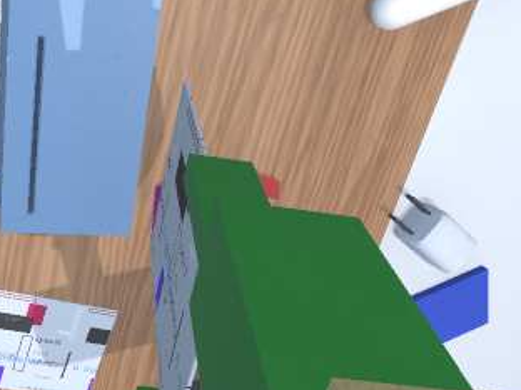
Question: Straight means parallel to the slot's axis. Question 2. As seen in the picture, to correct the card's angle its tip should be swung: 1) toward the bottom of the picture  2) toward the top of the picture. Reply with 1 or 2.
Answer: 1

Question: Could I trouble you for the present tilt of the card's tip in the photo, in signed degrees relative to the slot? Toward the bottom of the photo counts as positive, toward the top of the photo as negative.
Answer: -9°

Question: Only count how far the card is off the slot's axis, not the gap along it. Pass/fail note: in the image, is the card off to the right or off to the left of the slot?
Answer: Off to the right

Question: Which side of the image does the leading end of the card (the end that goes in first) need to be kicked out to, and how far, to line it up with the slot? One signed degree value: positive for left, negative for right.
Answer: 14°

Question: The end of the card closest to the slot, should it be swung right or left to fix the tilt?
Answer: It should be swung left.

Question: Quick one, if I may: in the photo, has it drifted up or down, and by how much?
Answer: Down, 9 mm

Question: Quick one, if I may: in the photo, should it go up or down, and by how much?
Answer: Up, 9 mm
